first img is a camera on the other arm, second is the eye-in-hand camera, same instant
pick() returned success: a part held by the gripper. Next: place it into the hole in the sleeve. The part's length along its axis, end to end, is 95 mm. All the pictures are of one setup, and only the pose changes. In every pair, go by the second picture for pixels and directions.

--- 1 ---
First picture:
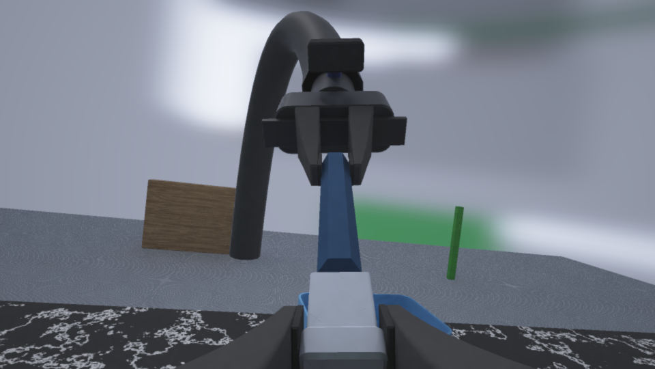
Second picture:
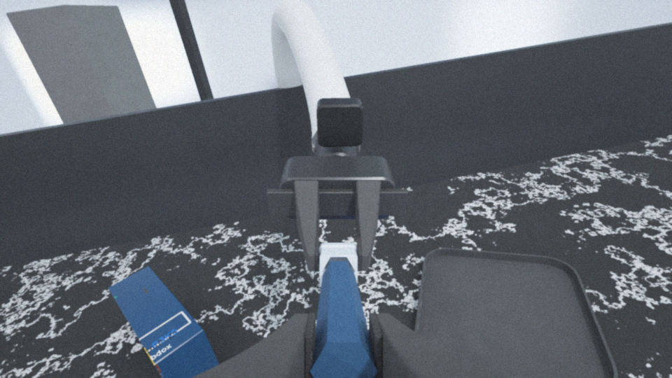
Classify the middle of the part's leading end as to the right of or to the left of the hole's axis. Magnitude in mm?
0 mm
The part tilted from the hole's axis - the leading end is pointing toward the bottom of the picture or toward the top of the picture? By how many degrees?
0.0°
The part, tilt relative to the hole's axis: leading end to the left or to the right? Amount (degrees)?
0.0°
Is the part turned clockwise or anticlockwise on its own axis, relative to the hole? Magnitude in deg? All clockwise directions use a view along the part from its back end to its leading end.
0.0°
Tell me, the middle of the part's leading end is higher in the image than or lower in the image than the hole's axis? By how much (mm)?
0 mm
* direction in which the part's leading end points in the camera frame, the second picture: [-0.01, -0.01, 1.00]

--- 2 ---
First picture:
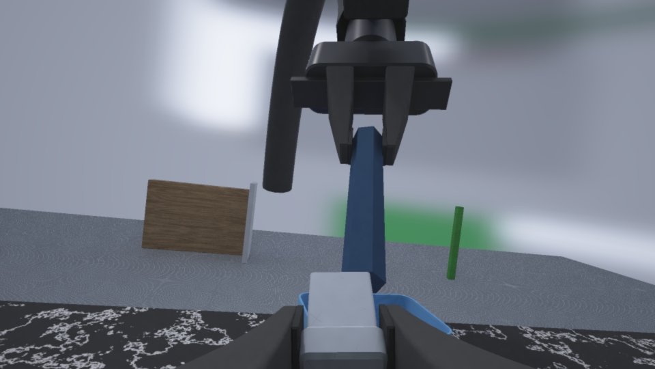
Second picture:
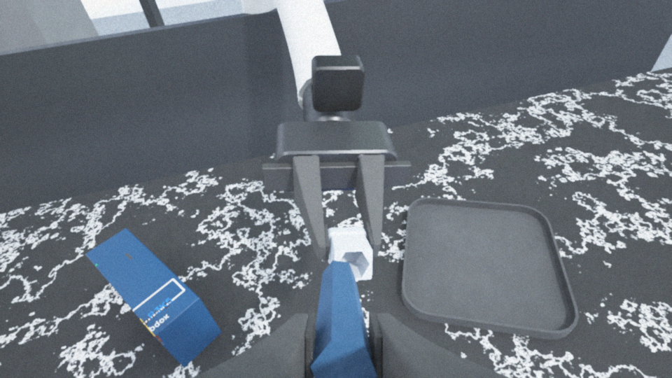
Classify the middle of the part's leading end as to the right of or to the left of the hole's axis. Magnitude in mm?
left, 9 mm
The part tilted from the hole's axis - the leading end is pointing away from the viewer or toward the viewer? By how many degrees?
away, 14.3°
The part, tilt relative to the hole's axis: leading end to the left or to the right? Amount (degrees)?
right, 2.2°
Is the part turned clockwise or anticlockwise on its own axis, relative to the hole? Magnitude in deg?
clockwise, 9.1°
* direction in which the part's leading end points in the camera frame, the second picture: [-0.01, -0.01, 1.00]

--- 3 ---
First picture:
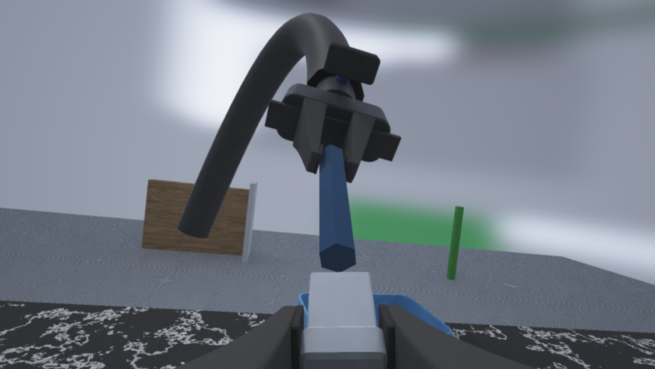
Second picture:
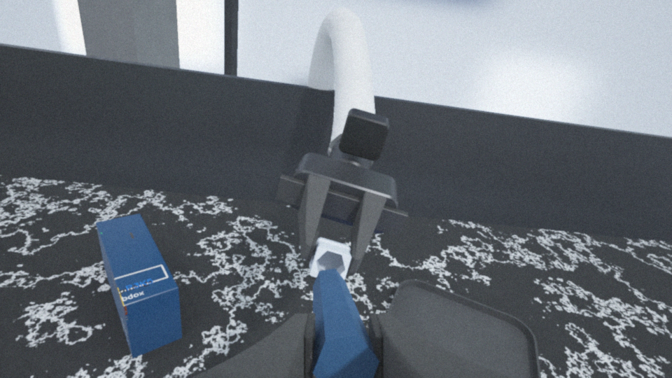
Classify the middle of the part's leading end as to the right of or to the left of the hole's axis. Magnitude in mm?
left, 1 mm
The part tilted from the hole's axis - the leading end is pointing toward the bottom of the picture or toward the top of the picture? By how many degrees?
down, 1.8°
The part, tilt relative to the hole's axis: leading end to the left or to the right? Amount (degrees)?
left, 1.9°
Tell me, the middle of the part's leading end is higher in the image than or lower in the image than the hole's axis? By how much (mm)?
lower, 5 mm
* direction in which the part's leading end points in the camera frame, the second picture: [-0.07, 0.05, 1.00]

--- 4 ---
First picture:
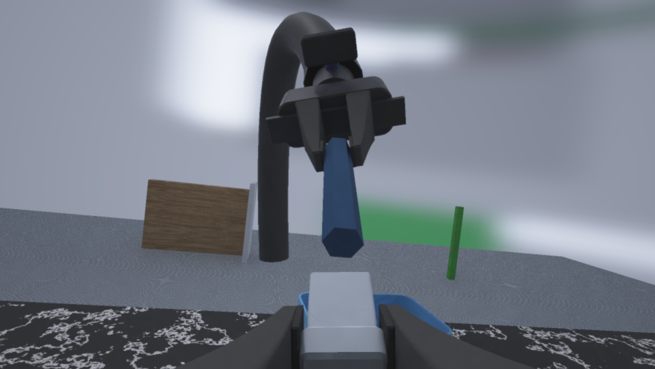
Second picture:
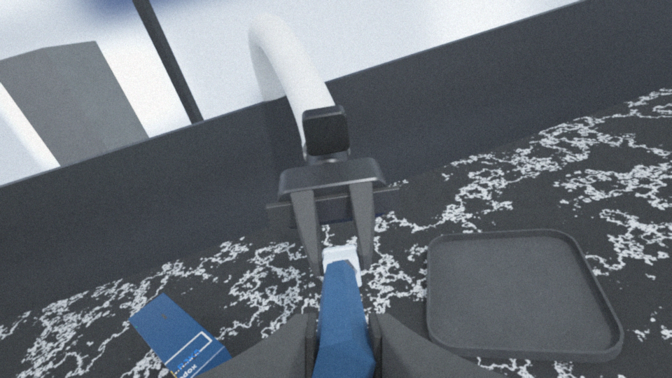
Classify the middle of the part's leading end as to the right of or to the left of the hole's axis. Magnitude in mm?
left, 2 mm
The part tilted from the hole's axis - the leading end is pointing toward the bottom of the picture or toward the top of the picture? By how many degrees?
0.0°
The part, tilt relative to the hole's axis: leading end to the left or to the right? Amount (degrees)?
0.0°
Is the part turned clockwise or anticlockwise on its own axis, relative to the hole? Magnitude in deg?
anticlockwise, 7.2°
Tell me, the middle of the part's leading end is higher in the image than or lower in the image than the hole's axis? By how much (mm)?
higher, 4 mm
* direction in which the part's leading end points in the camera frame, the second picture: [-0.01, -0.01, 1.00]

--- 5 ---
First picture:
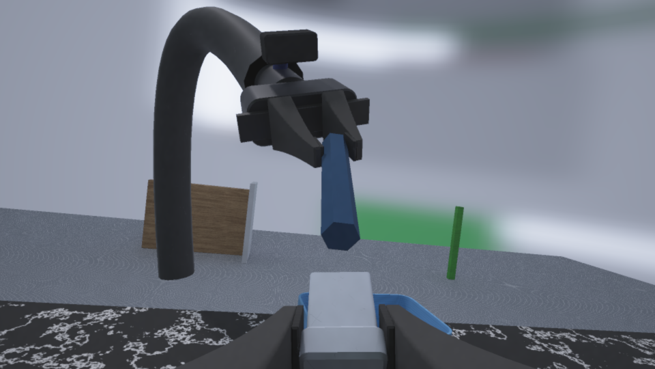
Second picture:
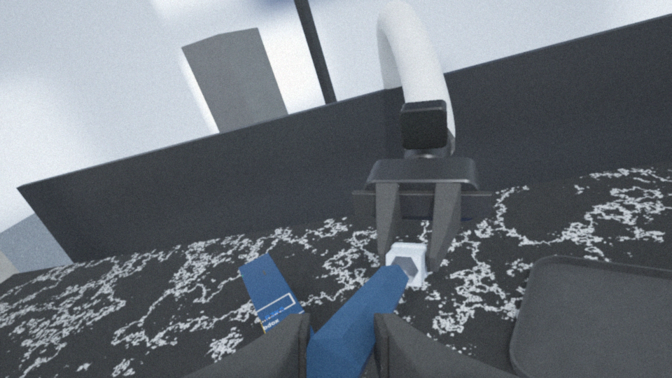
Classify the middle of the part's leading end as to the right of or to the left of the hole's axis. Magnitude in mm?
left, 1 mm
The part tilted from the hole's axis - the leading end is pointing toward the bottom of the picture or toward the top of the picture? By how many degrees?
down, 1.7°
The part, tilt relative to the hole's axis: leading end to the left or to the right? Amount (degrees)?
left, 0.7°
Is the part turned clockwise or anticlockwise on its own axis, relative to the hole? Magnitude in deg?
anticlockwise, 9.6°
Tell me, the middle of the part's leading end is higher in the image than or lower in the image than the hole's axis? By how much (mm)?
higher, 2 mm
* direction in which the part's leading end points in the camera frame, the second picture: [0.33, 0.01, 0.95]
